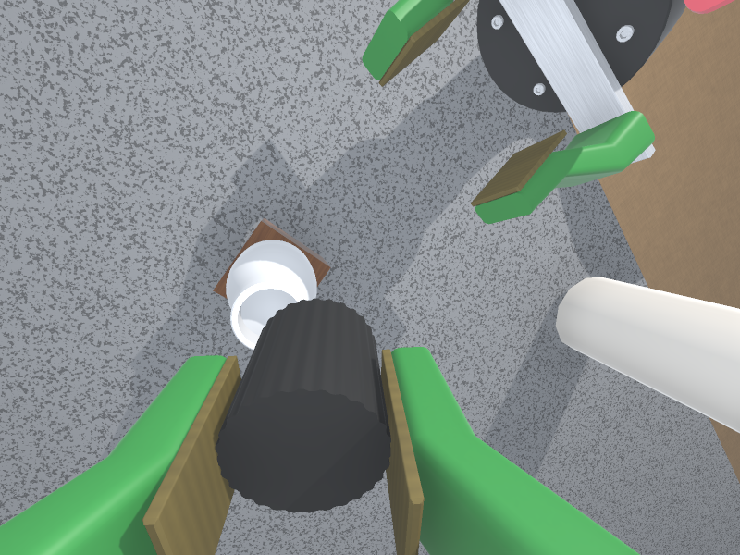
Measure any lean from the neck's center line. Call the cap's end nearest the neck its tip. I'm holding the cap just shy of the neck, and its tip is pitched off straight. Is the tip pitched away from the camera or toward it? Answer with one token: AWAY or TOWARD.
TOWARD
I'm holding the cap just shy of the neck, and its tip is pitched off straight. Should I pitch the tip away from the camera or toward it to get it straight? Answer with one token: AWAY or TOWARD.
AWAY
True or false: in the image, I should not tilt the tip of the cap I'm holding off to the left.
False
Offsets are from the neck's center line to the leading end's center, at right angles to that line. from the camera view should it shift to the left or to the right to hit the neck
to the left
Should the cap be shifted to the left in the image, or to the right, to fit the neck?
It should be shifted to the left.
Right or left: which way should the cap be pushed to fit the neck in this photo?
It should be pushed to the left.
